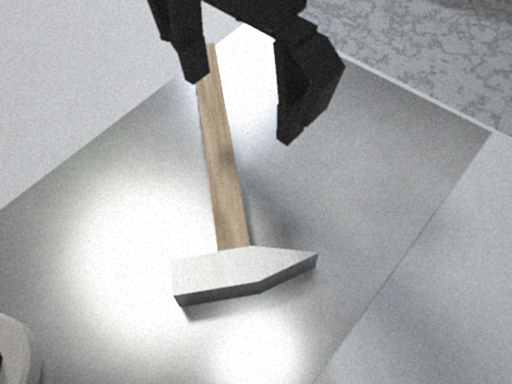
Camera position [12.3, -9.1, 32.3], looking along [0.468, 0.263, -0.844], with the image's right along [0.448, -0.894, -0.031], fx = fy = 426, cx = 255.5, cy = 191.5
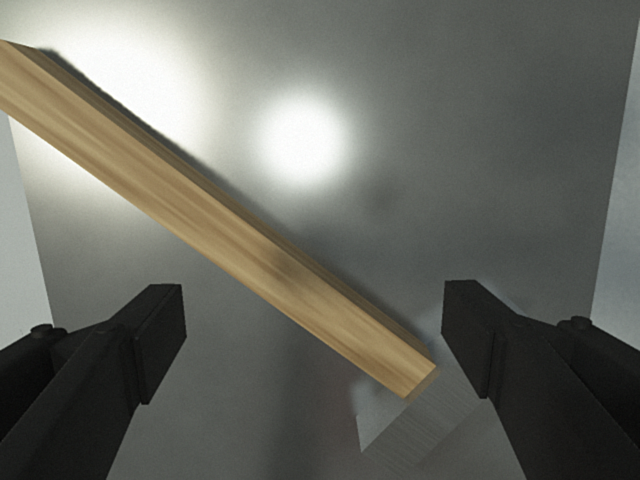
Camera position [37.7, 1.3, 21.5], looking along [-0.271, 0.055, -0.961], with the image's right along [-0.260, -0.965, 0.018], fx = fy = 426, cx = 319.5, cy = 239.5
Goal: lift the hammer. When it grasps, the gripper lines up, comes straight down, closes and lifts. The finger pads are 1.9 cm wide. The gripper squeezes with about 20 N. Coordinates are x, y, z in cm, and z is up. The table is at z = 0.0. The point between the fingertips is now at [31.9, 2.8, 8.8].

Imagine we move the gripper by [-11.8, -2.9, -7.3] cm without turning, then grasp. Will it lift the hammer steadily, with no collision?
No.
